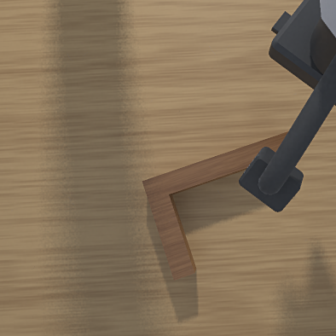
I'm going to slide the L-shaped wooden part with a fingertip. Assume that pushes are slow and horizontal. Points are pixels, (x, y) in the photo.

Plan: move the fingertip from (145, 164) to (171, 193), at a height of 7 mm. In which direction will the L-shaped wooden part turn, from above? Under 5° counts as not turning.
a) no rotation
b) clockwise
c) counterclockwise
c
